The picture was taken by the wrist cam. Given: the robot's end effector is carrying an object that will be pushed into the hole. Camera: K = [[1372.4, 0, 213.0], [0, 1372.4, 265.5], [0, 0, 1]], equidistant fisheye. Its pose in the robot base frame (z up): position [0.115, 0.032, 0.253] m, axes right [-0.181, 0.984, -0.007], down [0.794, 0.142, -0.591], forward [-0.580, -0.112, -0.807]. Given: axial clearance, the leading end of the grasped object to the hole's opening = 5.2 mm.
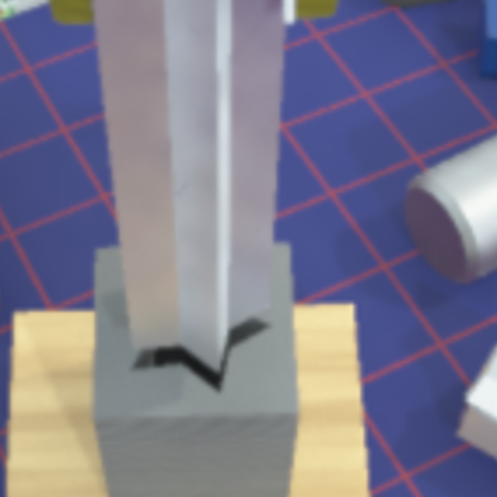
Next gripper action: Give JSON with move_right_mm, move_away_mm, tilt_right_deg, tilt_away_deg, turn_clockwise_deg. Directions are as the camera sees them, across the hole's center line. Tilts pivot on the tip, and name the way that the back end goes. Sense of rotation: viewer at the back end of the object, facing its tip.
{"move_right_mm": 0.0, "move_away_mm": 0.1, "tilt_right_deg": 0, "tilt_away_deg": 0, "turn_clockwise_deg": 0}
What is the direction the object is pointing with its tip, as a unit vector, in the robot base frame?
[-0.09, -0.02, -1.00]
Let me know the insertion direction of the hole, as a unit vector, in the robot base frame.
[-0.09, -0.02, -1.00]
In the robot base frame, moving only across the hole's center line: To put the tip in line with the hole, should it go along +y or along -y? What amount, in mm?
0.0 mm
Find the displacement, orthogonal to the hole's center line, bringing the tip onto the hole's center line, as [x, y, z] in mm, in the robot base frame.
[-0.1, 0.0, 0.0]
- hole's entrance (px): (194, 327)
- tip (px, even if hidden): (193, 313)
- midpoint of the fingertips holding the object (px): (194, 1)
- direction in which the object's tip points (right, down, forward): [0.00, 0.51, 0.86]
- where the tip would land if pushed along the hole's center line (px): (194, 328)
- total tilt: 0°
